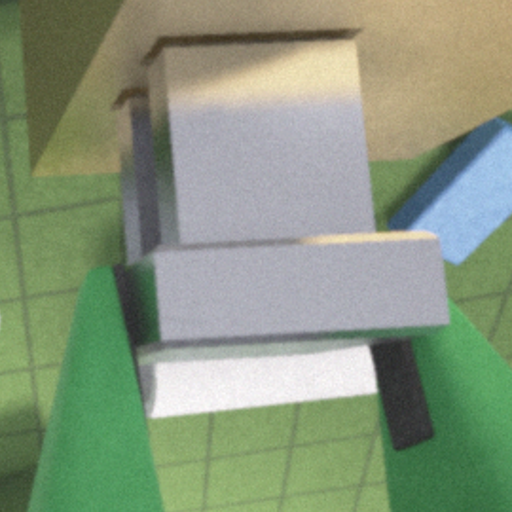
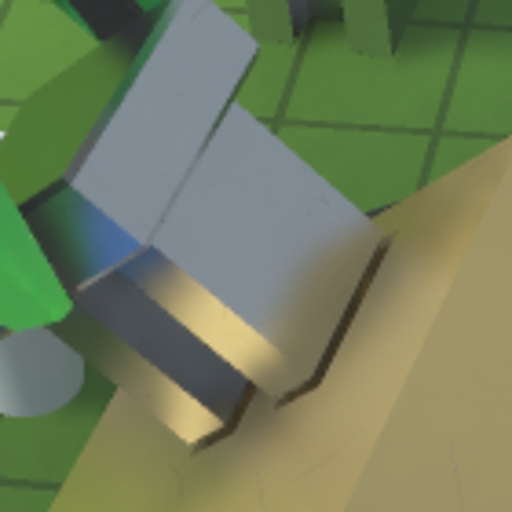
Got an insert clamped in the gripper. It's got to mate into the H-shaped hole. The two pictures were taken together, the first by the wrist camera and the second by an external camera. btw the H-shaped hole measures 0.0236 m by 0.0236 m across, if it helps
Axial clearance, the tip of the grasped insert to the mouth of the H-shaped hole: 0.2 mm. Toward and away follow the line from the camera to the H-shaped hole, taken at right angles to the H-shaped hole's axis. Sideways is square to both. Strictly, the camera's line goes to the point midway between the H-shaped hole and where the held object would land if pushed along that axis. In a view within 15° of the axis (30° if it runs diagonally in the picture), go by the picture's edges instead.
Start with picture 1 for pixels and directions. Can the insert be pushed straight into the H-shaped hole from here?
Yes. It's lined up and straight, so guide it straight in.

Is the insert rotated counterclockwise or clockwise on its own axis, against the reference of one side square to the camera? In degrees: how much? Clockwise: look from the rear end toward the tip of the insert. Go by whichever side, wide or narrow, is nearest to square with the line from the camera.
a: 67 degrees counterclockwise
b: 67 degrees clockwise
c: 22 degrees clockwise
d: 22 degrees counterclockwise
c

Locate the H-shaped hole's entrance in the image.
(223, 73)

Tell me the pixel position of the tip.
(223, 75)

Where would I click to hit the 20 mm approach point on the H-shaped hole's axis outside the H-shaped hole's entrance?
(236, 220)

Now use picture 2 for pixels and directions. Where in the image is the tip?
(292, 342)

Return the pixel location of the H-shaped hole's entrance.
(294, 343)

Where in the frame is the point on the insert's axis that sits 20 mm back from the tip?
(161, 232)

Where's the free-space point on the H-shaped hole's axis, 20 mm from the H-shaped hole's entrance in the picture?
(163, 233)

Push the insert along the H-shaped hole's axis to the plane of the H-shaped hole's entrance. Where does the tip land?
(293, 343)

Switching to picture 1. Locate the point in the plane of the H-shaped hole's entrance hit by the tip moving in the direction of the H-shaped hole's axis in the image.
(223, 73)

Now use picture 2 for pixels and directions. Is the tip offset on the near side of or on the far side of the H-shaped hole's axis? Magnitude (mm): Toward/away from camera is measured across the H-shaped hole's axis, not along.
0 mm
